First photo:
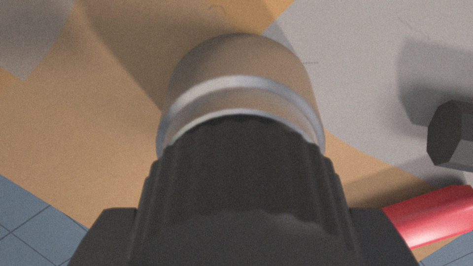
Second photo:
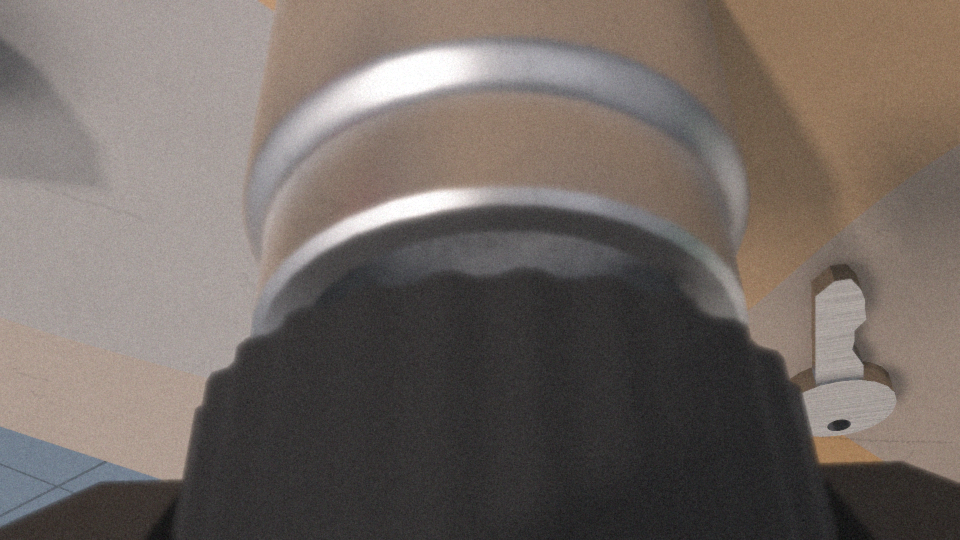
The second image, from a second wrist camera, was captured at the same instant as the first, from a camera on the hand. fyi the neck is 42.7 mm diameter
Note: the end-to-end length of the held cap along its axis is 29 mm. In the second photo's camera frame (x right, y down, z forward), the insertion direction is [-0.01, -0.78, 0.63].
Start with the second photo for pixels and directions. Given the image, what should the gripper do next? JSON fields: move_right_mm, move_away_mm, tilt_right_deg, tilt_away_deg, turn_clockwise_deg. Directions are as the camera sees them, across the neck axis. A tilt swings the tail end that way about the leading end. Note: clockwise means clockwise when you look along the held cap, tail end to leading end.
{"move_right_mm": 0.3, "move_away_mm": 0.1, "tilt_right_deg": 0, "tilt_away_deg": 0, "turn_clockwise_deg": 0}
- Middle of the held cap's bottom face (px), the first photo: (242, 205)
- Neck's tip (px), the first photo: (240, 182)
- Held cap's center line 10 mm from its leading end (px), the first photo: (242, 234)
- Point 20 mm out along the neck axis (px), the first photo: (241, 237)
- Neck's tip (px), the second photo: (499, 362)
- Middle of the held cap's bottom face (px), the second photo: (499, 452)
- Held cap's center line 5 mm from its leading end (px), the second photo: (500, 510)
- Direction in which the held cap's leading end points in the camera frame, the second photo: [-0.01, -0.78, 0.63]
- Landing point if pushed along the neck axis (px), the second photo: (496, 361)
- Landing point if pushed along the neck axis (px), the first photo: (242, 182)
